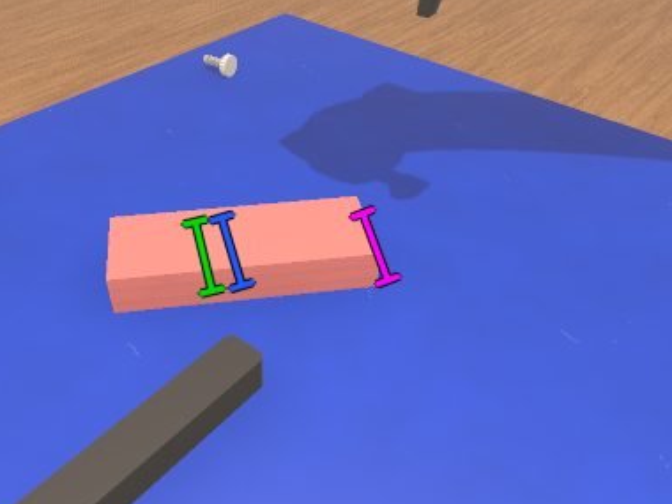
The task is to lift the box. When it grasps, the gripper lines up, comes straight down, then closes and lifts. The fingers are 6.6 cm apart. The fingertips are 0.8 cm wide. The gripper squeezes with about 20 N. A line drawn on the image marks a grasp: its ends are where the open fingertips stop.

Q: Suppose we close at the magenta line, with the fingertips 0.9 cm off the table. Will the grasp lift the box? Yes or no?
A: No
